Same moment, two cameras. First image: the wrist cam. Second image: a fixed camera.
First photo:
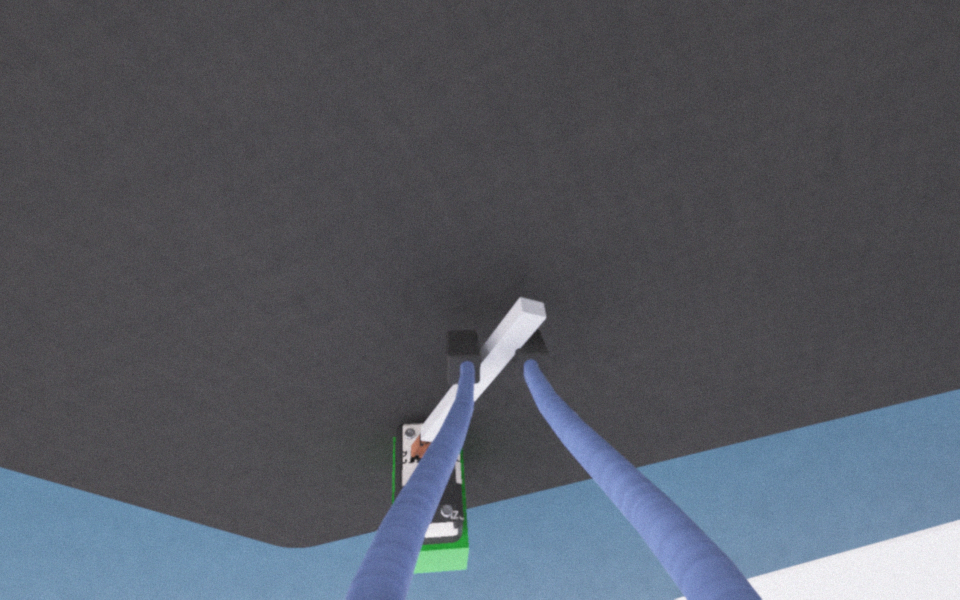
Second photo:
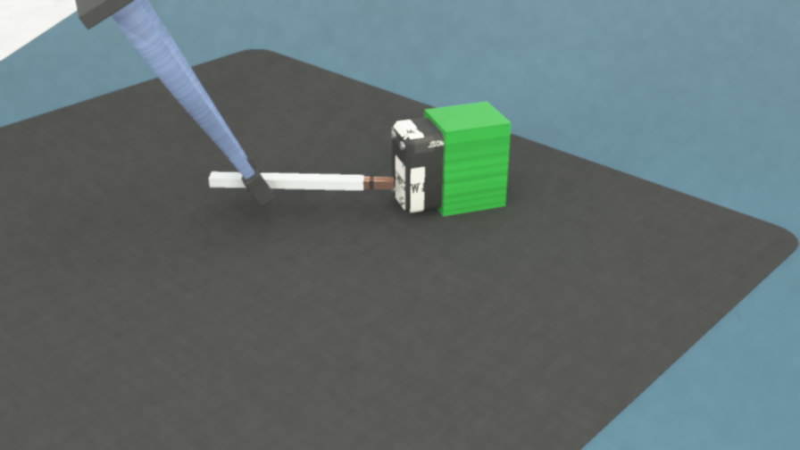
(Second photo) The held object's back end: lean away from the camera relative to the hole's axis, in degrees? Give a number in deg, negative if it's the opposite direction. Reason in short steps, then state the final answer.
If it were straight, the held object would be seen about 73° from end-on
It's seen about 92° from end-on
Its back end leans 92 - 73 = 19° farther from the camera, so its tip points closer to the camera
Answer: +19
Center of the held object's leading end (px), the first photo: (416, 451)
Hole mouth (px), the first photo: (416, 456)
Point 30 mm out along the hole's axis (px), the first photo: (412, 417)
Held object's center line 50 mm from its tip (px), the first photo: (472, 381)
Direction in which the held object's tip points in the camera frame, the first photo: [-0.41, 0.60, 0.69]
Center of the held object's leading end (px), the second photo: (393, 183)
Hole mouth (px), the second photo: (401, 182)
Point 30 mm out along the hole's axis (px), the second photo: (340, 191)
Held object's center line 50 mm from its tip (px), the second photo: (287, 181)
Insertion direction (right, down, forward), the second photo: [0.94, -0.16, 0.29]
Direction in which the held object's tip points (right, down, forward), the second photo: [1.00, 0.02, -0.03]
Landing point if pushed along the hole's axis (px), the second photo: (401, 182)
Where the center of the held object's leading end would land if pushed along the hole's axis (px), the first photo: (416, 456)
